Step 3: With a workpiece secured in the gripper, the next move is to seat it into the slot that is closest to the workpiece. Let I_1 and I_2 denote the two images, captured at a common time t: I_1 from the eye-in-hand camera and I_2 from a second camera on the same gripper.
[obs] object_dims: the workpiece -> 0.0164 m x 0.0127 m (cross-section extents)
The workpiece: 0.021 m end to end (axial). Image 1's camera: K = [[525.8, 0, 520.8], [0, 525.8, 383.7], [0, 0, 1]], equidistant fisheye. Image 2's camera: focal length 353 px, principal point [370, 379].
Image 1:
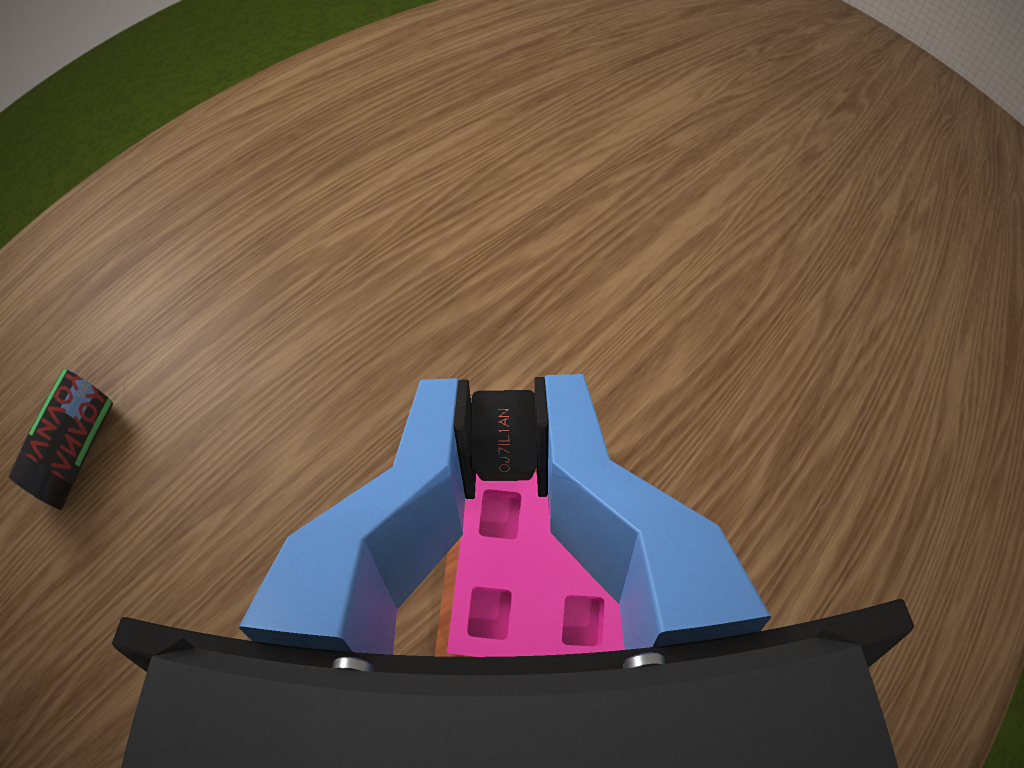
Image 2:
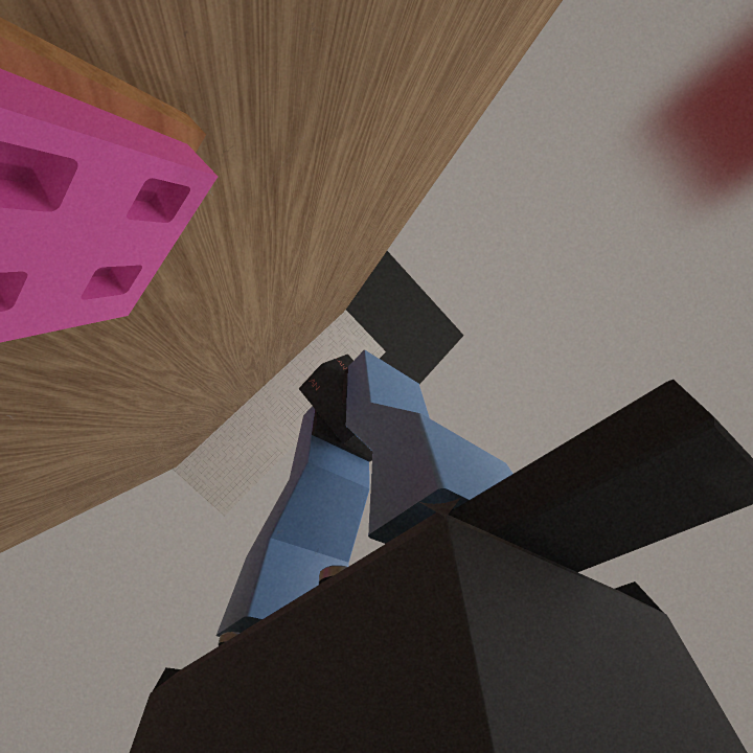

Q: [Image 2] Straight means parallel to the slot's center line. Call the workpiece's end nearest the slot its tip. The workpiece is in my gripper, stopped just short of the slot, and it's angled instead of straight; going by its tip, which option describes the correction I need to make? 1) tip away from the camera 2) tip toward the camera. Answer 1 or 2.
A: 2

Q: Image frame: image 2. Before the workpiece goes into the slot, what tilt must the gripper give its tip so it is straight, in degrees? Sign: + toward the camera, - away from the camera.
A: +12°

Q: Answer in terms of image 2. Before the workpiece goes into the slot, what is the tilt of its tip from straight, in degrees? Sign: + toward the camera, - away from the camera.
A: -12°

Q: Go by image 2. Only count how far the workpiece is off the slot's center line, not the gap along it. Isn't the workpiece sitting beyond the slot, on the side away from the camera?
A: No

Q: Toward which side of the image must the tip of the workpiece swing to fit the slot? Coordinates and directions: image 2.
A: Left
